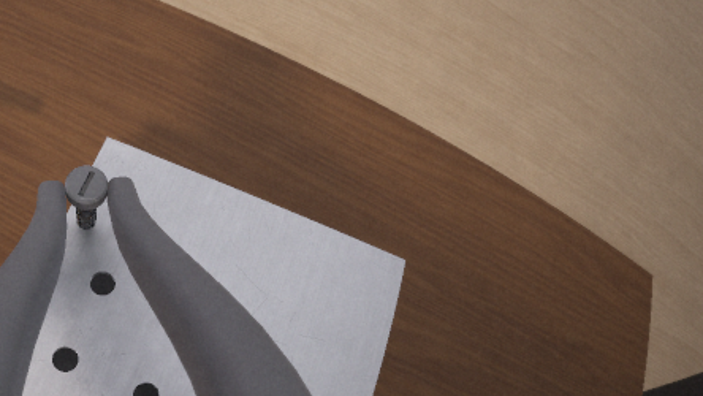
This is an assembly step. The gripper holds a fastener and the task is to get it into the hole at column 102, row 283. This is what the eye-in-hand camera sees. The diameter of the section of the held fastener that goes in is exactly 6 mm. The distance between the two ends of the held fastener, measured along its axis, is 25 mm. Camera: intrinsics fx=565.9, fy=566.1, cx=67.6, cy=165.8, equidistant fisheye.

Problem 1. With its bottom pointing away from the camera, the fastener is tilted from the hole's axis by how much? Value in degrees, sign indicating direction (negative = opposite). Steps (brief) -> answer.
If it were straight, the fastener would be seen about 23° from end-on
It's seen about 23° from end-on
Its tail end leans 23 - 23 = 0°
Final answer: 0
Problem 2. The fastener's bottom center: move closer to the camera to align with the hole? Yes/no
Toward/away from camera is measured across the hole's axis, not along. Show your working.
Bottom at (86, 221), hole at (102, 283)
Gap along the axis ≈ 0.6 mm
Pushed straight in, it lands at (86, 222)
Its miss has a component of 60.7 px farther from the camera
Scale that way ≈ 3.15 px/mm
Offset = 60.7 / 3.15 = 19.3 mm
Final answer: Yes
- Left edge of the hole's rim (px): (89, 282)
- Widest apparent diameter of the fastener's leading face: 19 px
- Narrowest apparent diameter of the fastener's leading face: 17 px
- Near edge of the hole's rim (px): (102, 295)
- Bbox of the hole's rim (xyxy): [89, 271, 115, 295]
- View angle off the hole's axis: 17°
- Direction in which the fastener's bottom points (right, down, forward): [0.03, 0.48, 0.88]
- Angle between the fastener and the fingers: 47°
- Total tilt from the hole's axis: 0°
